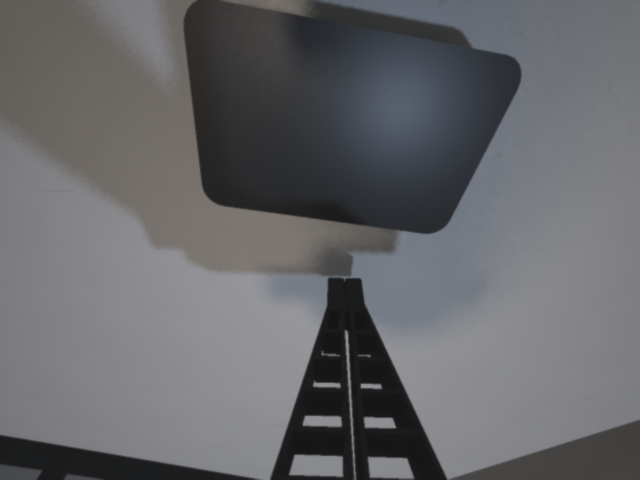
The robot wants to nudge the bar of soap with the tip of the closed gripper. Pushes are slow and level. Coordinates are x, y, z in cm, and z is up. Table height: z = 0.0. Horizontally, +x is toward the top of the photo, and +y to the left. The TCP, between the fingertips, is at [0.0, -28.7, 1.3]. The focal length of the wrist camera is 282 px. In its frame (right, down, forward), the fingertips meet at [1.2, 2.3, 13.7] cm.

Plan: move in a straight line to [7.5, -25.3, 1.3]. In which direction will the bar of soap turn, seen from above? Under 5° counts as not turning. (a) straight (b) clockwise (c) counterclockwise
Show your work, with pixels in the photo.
The push goes from [343, 288] to [249, 127].
In the photo, it goes mostly up.
The center of mass is at [340, 130].
The push's line passes left of the center of mass.
Pushing up, left of the center of mass, turns it clockwise.
Answer: b
